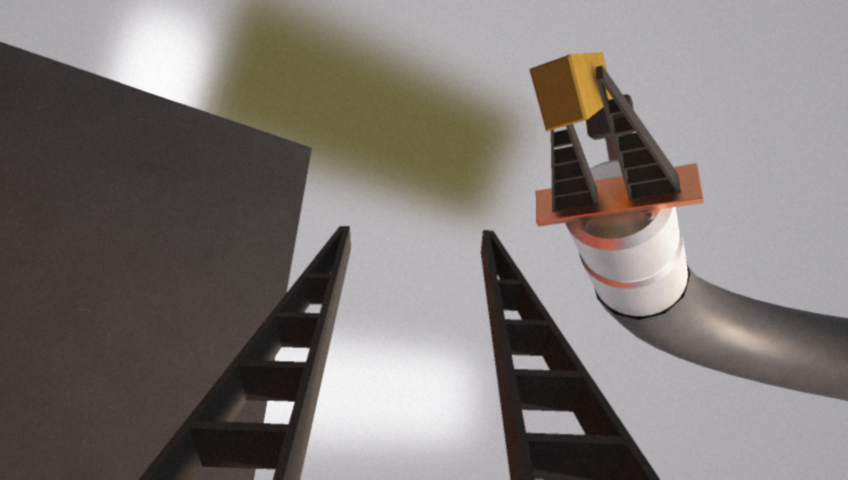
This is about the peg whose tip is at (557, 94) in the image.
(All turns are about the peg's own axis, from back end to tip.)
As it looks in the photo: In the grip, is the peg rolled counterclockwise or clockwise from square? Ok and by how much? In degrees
Counterclockwise, 4 degrees
